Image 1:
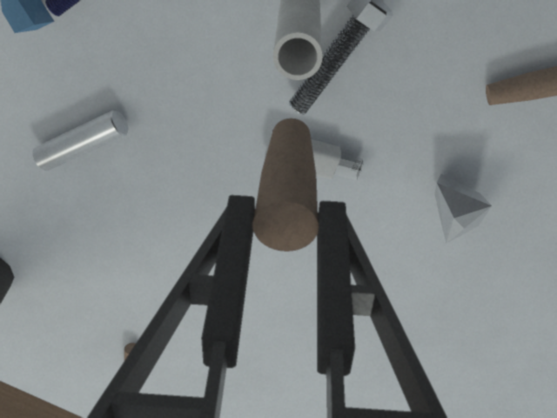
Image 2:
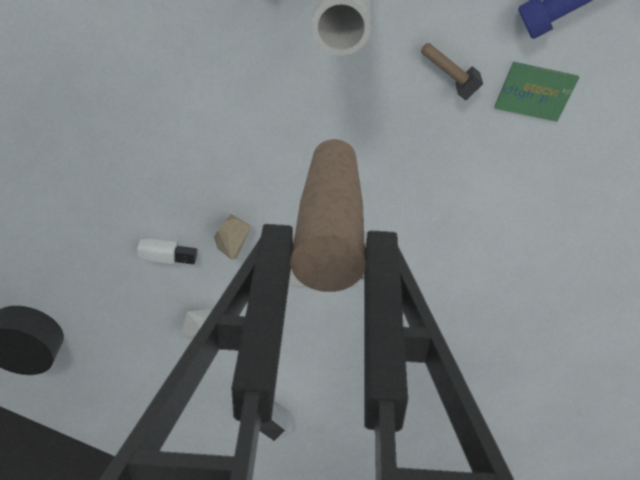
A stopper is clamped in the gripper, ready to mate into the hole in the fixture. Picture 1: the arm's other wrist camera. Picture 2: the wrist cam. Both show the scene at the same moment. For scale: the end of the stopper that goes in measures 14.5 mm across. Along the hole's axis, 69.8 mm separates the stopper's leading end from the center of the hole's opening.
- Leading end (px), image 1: (291,134)
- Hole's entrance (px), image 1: (297,57)
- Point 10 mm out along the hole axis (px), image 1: (297,67)
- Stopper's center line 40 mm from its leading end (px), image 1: (285,224)
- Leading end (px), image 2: (334,158)
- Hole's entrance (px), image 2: (341,27)
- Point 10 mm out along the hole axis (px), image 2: (340,40)
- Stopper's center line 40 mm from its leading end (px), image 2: (328,261)
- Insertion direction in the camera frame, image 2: [0.06, -0.65, 0.76]
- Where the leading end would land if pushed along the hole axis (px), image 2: (342,42)
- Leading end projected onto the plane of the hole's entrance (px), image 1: (296,44)
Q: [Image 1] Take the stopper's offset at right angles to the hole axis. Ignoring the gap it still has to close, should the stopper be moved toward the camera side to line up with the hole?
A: No
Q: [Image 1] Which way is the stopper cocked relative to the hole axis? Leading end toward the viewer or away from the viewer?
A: Toward
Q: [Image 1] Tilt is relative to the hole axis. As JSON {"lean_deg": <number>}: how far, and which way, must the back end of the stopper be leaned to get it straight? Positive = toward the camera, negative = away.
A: {"lean_deg": 1.6}
